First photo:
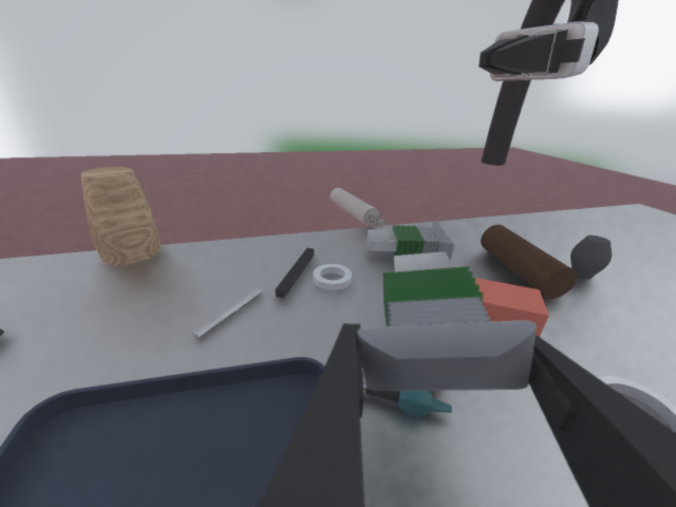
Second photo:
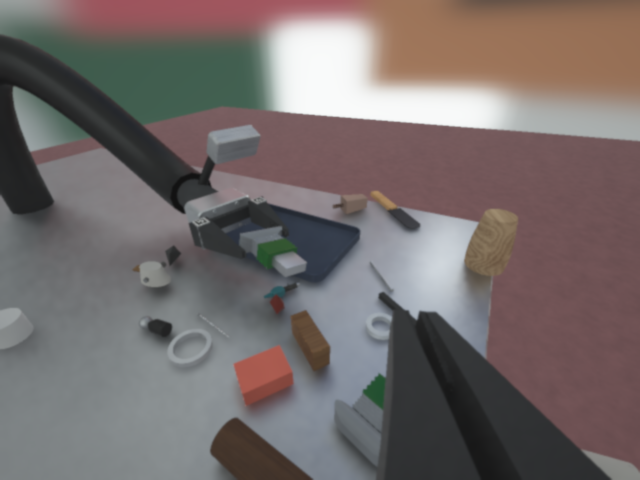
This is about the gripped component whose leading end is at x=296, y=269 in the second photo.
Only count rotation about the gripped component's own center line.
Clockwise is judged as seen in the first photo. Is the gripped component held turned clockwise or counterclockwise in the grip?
counterclockwise
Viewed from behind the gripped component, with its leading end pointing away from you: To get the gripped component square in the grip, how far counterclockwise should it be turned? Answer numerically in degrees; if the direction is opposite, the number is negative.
-11
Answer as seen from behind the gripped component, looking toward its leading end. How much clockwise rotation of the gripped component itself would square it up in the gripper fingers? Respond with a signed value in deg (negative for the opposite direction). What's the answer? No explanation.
11
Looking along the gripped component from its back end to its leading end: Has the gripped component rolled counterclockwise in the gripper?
yes
